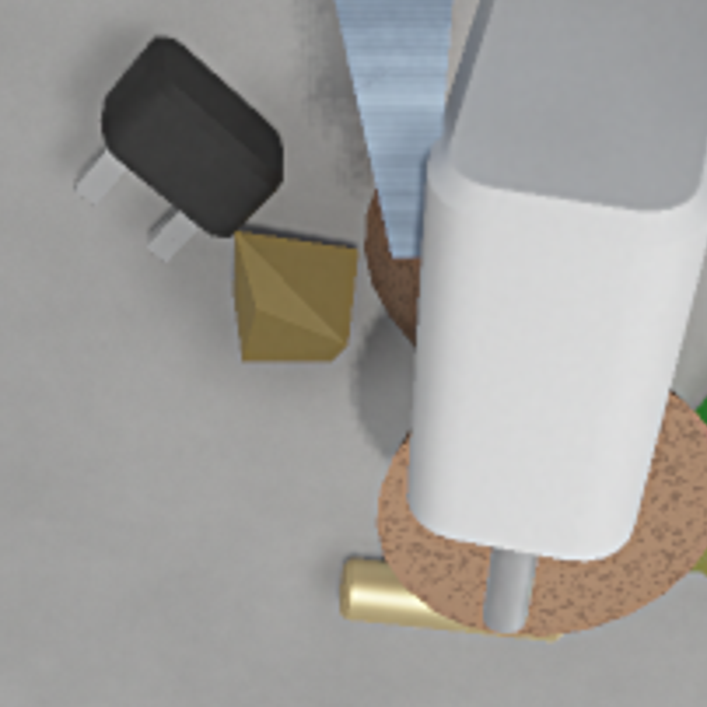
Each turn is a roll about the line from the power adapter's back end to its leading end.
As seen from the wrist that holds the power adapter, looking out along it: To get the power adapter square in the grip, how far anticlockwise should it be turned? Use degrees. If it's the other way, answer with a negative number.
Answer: 13.5

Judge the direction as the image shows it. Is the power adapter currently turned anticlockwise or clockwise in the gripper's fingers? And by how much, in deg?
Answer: clockwise, 13.5 degrees
